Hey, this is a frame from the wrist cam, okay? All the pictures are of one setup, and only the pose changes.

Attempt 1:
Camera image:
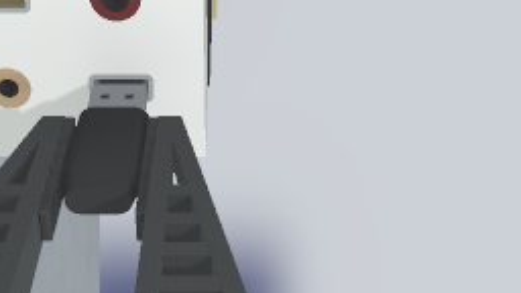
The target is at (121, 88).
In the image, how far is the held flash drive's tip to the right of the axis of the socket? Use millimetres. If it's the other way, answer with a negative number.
0.0
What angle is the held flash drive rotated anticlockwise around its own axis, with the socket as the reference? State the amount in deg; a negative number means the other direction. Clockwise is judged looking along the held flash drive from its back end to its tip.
0
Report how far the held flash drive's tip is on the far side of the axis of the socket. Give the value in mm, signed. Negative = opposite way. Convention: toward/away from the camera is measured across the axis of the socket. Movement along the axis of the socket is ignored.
0.0
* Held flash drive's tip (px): (120, 92)
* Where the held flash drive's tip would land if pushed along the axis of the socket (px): (121, 88)
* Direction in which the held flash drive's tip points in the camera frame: [0.00, -0.52, 0.85]

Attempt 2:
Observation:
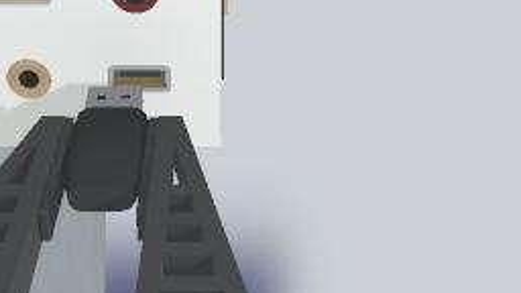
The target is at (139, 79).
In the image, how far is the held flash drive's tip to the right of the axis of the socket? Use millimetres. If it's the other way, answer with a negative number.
-4.6
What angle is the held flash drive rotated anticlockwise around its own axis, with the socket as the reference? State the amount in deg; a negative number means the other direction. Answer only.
0
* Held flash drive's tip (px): (116, 94)
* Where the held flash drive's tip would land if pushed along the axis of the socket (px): (119, 79)
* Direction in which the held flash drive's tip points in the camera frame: [-0.04, -0.50, 0.87]

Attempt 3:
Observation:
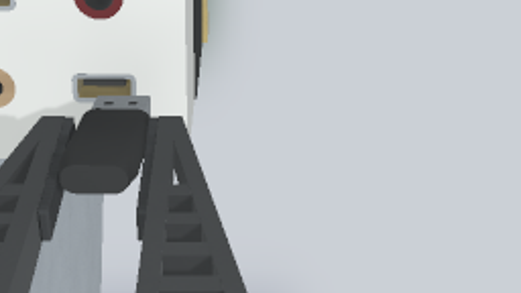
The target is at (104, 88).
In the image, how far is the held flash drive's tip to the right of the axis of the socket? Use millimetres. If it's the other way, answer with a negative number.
5.4
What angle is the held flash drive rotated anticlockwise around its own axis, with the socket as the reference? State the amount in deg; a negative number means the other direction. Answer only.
0
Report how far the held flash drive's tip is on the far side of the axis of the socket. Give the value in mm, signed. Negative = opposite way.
0.5
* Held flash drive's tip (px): (124, 104)
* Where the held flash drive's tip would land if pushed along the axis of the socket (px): (126, 96)
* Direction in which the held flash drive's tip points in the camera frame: [0.03, -0.36, 0.93]

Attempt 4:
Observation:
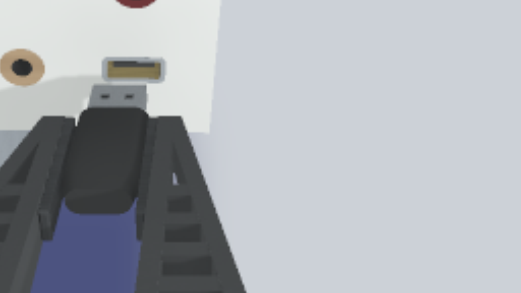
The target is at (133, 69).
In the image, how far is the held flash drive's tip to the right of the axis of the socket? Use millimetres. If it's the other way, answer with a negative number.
-3.1
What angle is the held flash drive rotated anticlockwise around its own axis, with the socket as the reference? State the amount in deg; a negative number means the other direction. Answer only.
4
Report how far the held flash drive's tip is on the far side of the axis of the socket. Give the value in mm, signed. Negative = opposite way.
-0.1
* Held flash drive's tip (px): (120, 92)
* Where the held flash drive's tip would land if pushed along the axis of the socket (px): (120, 69)
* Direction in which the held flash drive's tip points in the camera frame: [0.00, -0.52, 0.85]

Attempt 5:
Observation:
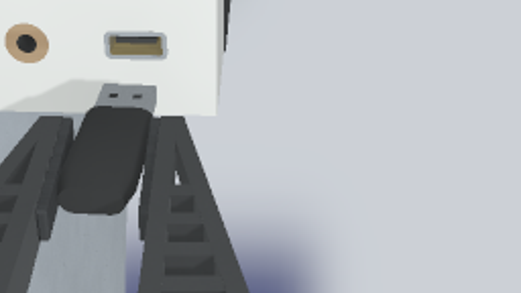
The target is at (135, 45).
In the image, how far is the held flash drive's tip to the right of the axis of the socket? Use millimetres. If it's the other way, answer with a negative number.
1.7
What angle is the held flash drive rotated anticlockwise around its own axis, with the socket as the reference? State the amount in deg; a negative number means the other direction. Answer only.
0
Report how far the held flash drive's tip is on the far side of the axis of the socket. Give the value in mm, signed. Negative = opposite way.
5.4
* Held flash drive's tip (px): (130, 92)
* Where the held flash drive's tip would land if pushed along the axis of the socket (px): (137, 67)
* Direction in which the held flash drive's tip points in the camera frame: [0.09, -0.52, 0.85]

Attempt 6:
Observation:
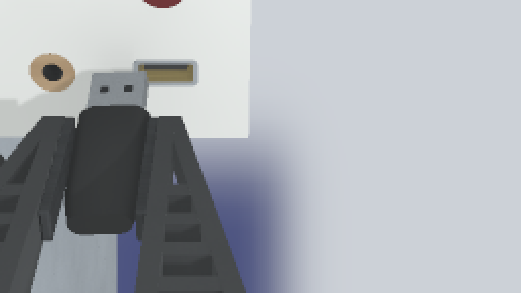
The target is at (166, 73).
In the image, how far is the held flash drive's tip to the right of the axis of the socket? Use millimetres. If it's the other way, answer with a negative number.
-9.8
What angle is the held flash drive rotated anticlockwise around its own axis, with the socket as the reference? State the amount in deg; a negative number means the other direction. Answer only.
4
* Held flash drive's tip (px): (120, 79)
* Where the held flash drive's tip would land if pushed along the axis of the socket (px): (121, 72)
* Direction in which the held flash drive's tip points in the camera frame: [0.01, -0.70, 0.72]

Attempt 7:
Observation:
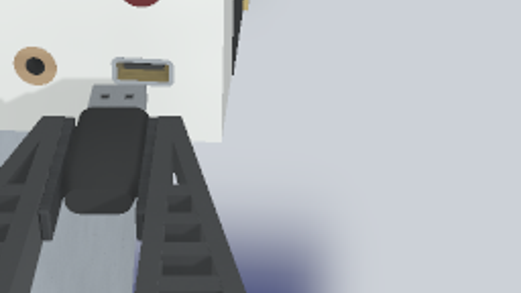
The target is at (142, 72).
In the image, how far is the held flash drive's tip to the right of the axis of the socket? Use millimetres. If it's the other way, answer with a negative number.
-3.3
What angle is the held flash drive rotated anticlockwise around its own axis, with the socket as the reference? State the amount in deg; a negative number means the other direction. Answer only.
1
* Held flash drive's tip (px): (120, 92)
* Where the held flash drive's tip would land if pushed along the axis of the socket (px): (128, 69)
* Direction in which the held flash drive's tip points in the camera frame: [0.00, -0.52, 0.85]

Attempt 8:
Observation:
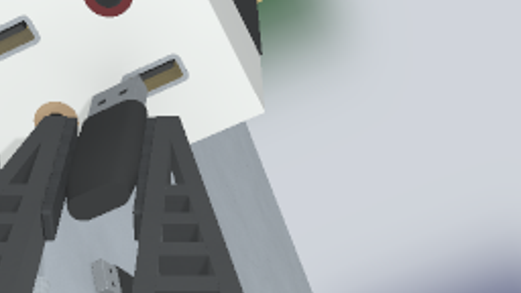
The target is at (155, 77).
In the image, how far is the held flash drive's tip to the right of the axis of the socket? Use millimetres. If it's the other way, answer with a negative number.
-6.9
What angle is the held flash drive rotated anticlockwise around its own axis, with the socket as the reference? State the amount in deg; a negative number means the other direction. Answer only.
2
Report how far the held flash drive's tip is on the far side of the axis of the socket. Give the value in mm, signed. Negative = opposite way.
4.4
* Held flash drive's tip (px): (120, 92)
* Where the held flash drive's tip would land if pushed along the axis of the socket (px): (121, 88)
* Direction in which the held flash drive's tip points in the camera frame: [0.00, -0.52, 0.85]
